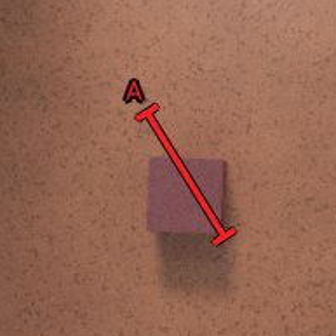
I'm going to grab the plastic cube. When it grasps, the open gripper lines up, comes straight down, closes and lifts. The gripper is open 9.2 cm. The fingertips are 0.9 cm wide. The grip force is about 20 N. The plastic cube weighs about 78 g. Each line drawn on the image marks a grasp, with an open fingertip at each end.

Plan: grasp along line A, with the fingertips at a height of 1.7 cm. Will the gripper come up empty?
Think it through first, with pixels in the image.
Open fingertips: [147, 112] and [224, 236]
Way in: clear.
The fingers overlap it by 2.7 cm from their tips.
Width at the pads: 5.4 cm
Once gripped, the pads press on it about 15° from head-on.
Weight: about 78 g
Center of mass: [188, 194], 0.7 cm horizontally from the middle of where it's gripped
The pads can hold that.
Answer: No.
